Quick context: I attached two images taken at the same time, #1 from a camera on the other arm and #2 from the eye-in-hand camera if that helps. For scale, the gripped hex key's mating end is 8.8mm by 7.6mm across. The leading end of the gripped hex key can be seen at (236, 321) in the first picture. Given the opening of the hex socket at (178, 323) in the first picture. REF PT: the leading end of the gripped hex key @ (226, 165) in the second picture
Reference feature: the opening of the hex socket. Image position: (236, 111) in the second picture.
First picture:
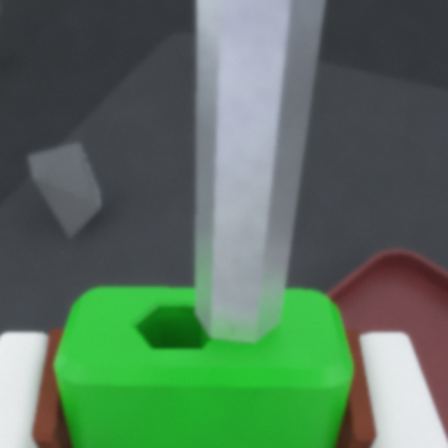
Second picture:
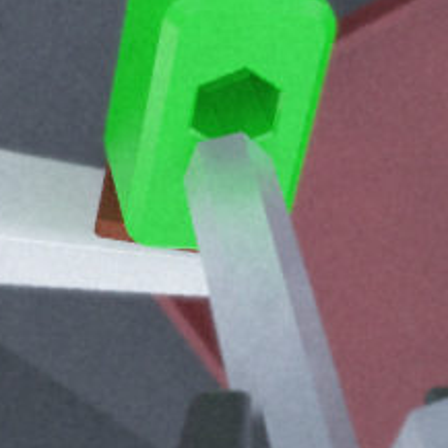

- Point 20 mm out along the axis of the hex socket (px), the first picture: (171, 110)
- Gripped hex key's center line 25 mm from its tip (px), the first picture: (257, 34)
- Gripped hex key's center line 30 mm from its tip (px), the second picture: (281, 373)
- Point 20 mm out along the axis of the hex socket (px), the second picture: (283, 237)
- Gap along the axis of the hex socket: 0.000 m
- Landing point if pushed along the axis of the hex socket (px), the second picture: (226, 163)
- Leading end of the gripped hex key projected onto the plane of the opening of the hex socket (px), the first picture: (236, 323)
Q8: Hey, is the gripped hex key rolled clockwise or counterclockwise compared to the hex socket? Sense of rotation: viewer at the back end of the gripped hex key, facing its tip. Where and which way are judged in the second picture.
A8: Clockwise
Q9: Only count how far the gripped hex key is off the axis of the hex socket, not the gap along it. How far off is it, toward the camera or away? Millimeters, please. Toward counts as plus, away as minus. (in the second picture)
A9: -5 mm
